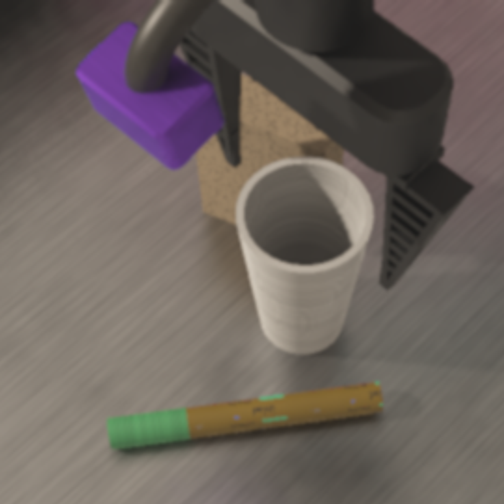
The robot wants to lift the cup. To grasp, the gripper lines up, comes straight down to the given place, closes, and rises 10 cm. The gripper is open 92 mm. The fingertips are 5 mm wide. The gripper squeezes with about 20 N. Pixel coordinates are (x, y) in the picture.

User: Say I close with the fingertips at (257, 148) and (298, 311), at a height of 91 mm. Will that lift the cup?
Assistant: Yes
